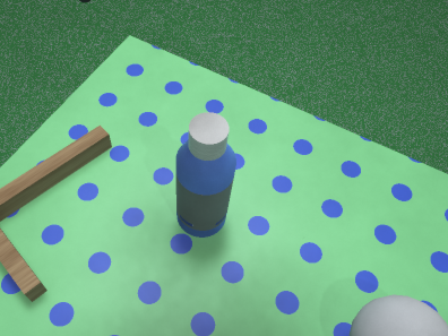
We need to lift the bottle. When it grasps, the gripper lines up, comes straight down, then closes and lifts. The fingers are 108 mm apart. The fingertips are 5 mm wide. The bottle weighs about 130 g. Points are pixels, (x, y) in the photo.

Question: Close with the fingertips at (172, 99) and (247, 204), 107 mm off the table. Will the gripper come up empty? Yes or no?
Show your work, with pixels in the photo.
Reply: Way in: clear.
The fingers overlap it by 25 mm from their tips.
Width at the pads: 30 mm
Once gripped, the pads press on it about 30° from head-on.
Weight: about 130 g
Center of mass: (204, 183), 1 mm horizontally from the middle of where it's gripped
The pads can hold that.
Answer: No
